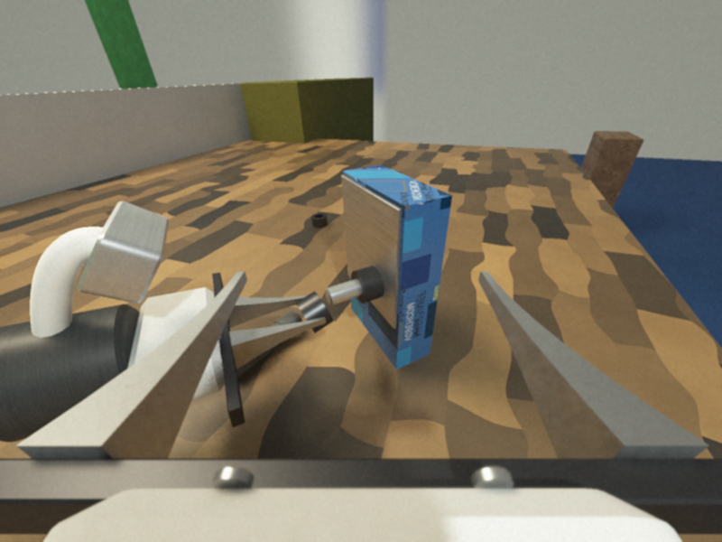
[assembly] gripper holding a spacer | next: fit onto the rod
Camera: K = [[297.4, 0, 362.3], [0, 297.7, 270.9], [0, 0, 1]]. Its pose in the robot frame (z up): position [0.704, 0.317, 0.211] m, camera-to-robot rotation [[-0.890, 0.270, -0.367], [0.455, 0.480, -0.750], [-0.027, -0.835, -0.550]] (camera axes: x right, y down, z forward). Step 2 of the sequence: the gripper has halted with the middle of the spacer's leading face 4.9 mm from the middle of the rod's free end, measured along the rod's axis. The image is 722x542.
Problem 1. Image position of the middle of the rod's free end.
[327, 297]

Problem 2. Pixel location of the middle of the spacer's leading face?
[323, 306]

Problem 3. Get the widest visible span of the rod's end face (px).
16 px

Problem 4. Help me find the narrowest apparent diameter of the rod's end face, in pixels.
4 px

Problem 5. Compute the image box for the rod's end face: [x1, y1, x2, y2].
[325, 289, 330, 304]

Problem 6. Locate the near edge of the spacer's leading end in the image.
[325, 306]

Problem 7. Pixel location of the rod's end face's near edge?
[329, 296]

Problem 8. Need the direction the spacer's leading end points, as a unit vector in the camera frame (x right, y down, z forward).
[0.82, -0.51, 0.24]

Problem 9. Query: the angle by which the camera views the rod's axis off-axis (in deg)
76°

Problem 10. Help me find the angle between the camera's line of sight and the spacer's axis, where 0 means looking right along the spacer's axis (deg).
86°

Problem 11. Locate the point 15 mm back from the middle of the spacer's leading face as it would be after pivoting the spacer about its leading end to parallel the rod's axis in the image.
[304, 312]

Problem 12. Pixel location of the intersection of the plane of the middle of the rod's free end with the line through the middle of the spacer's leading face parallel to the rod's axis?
[330, 304]

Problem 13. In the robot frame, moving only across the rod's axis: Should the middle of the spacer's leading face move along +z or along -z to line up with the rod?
+z

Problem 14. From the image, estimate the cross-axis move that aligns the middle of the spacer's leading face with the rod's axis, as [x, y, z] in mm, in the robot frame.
[0.0, -3.4, 4.3]

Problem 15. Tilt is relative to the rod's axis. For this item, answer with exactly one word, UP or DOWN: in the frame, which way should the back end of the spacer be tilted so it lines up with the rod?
UP

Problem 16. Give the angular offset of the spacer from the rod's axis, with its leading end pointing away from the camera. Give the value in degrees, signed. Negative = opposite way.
-8

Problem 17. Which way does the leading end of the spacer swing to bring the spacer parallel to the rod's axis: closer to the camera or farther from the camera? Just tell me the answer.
Farther

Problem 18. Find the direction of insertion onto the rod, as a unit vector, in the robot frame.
[-1.00, 0.00, 0.00]

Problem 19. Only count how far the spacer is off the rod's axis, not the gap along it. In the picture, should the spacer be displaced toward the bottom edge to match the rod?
No

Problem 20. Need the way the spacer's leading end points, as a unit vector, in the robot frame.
[-0.96, -0.05, 0.27]
